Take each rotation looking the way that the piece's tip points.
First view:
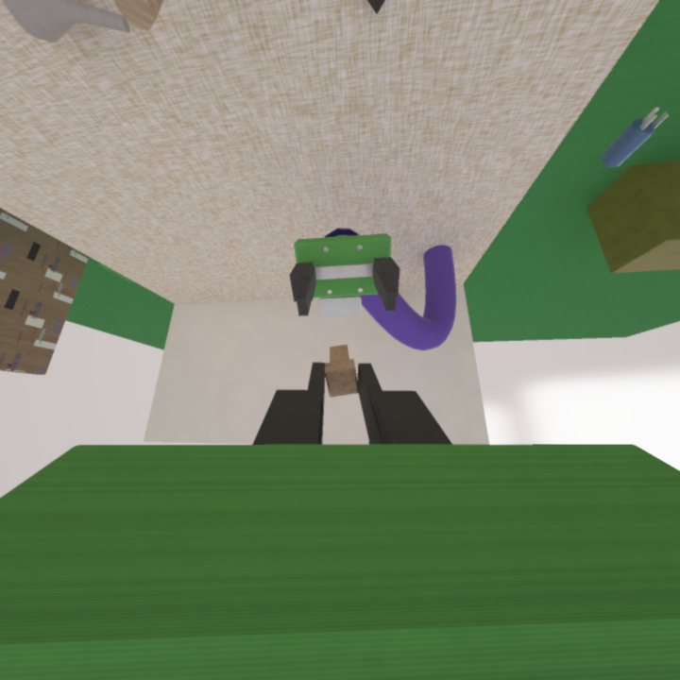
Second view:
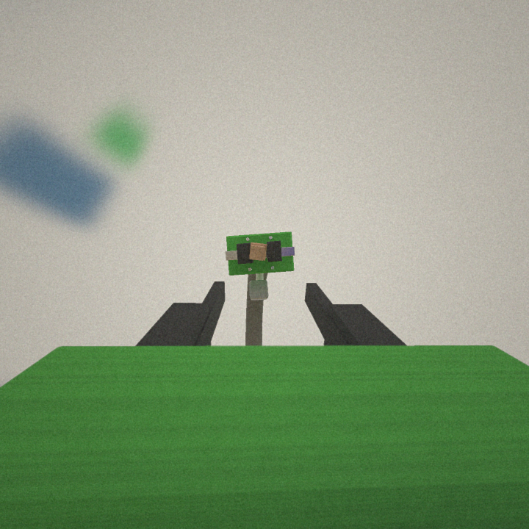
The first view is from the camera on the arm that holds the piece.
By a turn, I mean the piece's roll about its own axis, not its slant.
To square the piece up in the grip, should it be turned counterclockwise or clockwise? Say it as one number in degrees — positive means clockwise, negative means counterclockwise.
11
